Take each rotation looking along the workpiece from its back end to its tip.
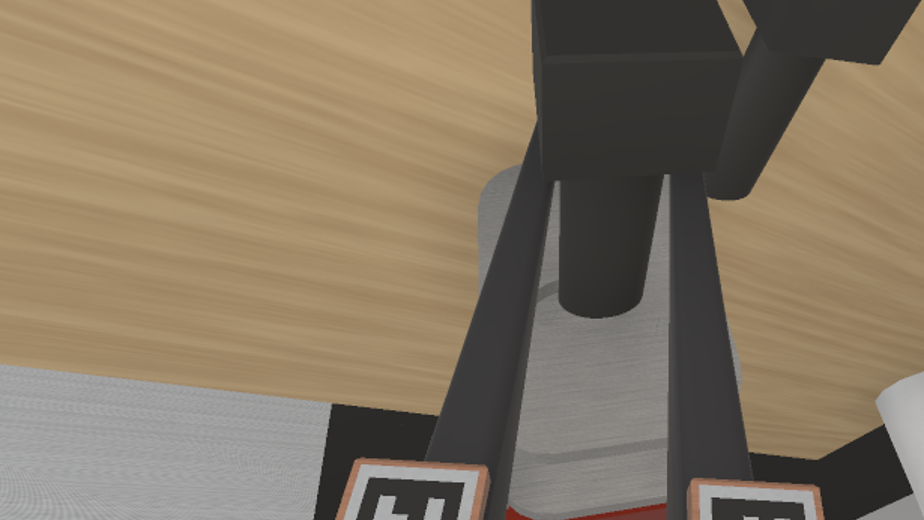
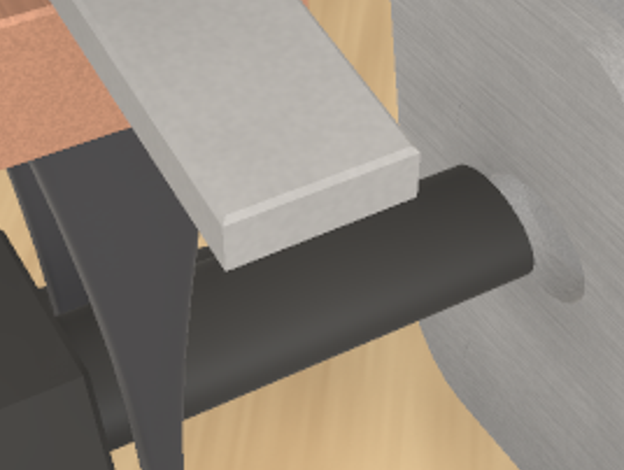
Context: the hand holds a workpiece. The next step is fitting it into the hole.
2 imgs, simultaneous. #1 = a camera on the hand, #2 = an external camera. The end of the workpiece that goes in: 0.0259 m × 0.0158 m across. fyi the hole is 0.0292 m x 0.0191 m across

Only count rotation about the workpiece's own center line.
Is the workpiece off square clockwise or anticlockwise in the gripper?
anticlockwise
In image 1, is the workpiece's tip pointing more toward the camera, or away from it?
away
